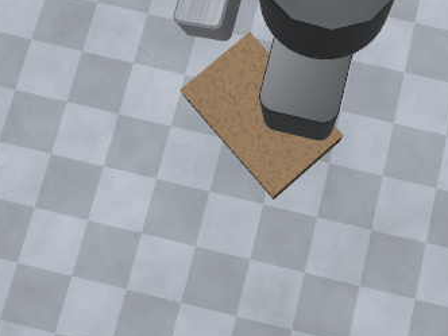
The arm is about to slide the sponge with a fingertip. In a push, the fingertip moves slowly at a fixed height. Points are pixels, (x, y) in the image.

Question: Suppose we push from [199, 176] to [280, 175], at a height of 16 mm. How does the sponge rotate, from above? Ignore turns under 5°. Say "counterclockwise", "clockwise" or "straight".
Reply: counterclockwise
